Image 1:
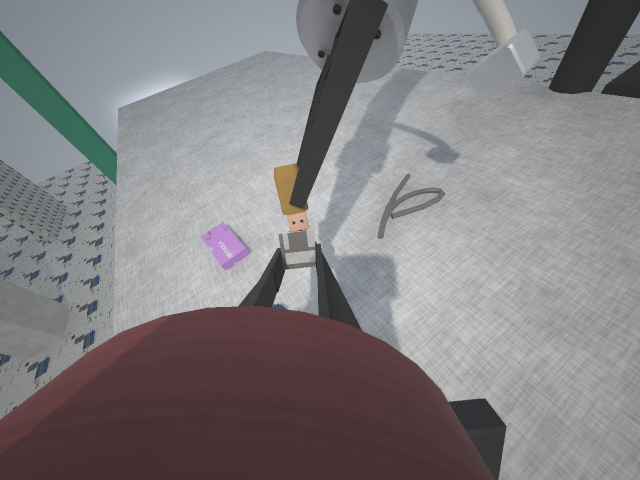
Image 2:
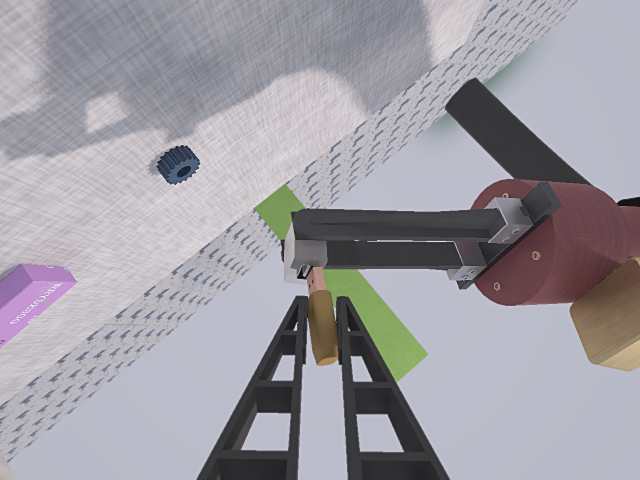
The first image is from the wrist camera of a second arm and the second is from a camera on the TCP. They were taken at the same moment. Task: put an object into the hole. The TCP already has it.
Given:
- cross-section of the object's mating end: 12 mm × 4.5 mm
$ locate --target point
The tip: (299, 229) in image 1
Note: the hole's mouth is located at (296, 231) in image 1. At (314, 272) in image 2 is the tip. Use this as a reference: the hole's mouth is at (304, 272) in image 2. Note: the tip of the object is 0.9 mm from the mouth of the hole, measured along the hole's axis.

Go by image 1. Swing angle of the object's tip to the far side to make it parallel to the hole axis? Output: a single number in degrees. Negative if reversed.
-8
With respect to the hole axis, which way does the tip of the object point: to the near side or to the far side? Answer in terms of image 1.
Far side
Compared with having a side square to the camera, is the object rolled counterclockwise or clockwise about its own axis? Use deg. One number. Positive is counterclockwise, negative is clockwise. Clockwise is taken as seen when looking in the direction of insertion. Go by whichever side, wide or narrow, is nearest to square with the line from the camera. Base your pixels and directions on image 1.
-6
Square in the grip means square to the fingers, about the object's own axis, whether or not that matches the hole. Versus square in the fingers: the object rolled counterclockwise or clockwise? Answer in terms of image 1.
Clockwise
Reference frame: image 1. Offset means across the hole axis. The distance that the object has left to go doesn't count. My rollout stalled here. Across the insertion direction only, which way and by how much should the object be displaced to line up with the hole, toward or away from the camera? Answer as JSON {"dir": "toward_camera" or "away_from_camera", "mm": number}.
{"dir": "away_from_camera", "mm": 4.0}
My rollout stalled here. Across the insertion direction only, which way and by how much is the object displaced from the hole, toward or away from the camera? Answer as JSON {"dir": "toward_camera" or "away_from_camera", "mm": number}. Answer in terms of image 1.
{"dir": "toward_camera", "mm": 4.0}
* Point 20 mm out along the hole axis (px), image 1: (293, 201)
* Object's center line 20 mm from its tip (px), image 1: (293, 199)
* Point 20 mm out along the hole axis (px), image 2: (305, 311)
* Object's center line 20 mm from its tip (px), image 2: (320, 313)
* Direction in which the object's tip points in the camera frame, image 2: [-0.15, -0.87, 0.46]
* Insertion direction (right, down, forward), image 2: [-0.03, -0.82, 0.57]
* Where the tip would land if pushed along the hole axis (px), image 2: (314, 270)
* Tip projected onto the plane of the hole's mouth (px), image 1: (300, 231)
